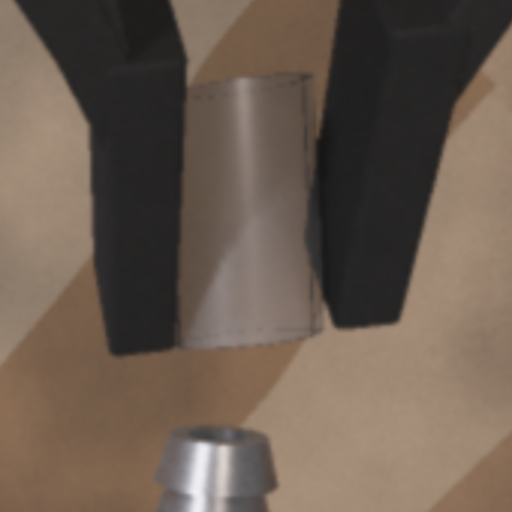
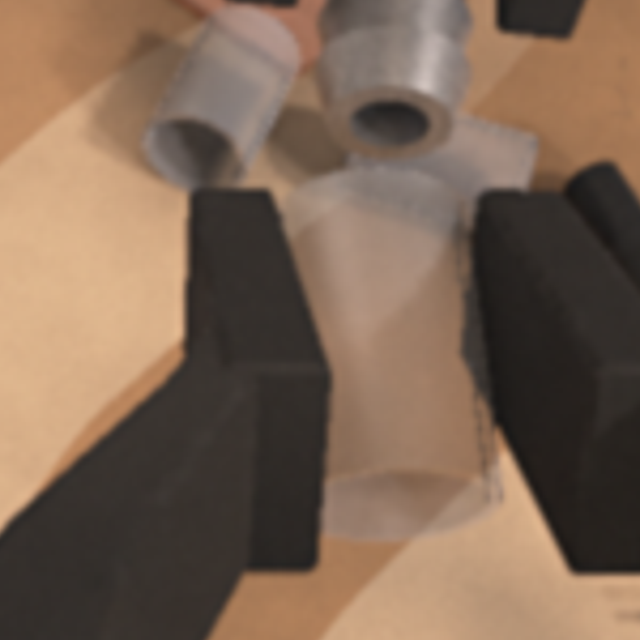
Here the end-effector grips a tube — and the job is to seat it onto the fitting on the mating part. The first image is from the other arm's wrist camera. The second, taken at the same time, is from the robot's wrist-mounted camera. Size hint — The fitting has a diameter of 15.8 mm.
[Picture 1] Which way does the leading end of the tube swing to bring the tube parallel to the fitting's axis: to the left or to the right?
Left

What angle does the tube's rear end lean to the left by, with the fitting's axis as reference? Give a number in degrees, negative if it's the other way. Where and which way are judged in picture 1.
8.1

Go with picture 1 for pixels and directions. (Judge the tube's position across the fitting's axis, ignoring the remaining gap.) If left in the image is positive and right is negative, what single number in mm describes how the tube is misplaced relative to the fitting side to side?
-2.2 mm

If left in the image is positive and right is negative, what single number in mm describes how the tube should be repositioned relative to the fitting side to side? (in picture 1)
+2.2 mm
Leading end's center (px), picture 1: (245, 338)
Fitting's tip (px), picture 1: (219, 434)
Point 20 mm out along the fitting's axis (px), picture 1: (232, 271)
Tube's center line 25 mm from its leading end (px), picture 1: (233, 120)
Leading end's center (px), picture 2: (365, 217)
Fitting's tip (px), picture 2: (389, 124)
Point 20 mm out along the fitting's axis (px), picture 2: (380, 299)
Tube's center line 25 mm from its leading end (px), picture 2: (389, 467)
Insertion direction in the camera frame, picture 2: [0.14, -0.85, 0.52]
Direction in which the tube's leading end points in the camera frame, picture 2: [0.00, -0.87, 0.49]
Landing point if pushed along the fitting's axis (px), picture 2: (371, 113)
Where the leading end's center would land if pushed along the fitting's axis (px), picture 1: (237, 437)

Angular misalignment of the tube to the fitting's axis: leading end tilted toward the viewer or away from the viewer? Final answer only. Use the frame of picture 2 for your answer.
Toward
